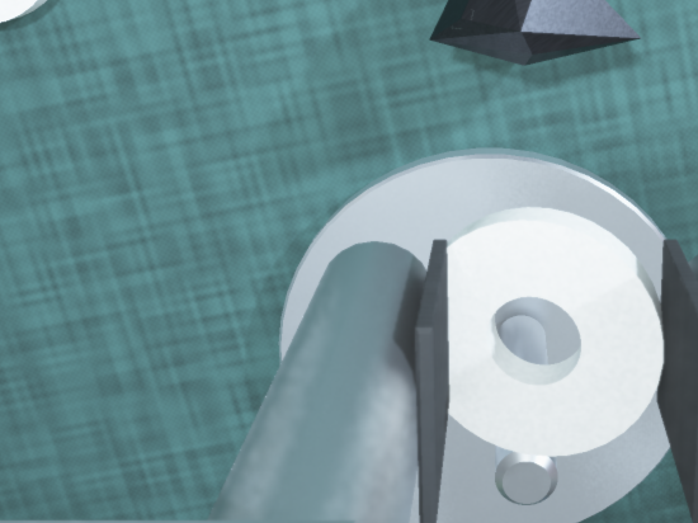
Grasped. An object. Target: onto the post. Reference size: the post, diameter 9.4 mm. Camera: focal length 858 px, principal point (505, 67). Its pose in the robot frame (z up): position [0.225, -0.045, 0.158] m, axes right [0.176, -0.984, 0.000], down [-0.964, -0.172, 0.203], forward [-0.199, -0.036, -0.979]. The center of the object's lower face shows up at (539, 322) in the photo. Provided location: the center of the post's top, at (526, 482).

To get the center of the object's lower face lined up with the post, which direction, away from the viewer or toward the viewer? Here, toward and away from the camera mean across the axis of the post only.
Away
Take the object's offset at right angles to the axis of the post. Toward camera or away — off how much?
32.1 mm toward the camera.
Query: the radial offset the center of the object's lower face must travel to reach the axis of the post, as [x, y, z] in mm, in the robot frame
[-31.9, -4.5, 0.0]
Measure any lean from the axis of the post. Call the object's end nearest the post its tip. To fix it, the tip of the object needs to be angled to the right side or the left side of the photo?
It needs to be angled to the left side.
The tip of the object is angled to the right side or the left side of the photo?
It is angled to the right side.
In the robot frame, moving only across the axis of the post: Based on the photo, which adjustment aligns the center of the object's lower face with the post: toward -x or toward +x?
-x
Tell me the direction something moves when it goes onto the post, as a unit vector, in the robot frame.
[0.00, 0.00, -1.00]
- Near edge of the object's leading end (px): (534, 206)
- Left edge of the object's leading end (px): (422, 317)
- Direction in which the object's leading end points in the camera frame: [0.20, -0.19, 0.96]
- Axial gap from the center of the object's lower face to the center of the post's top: 12.6 mm
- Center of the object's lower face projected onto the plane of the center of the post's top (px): (536, 277)
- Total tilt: 12°
